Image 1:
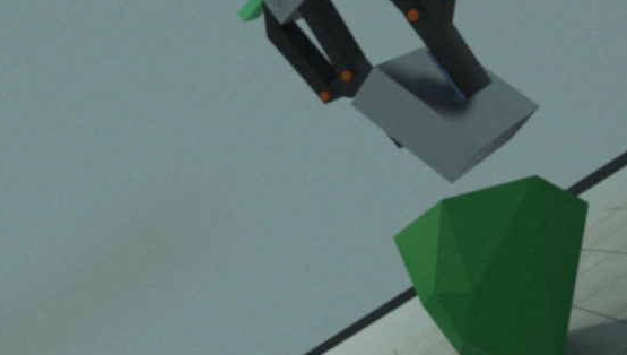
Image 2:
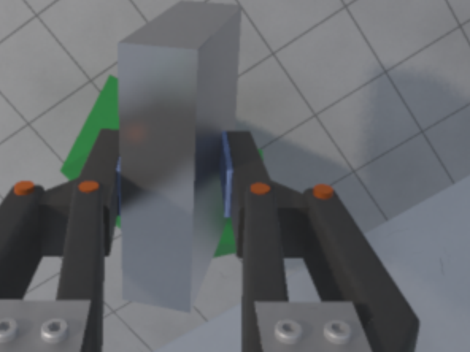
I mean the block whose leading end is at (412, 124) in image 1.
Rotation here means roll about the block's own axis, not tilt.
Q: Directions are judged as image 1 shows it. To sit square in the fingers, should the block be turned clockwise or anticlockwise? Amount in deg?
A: clockwise, 16 deg
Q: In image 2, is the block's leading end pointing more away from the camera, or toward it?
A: away
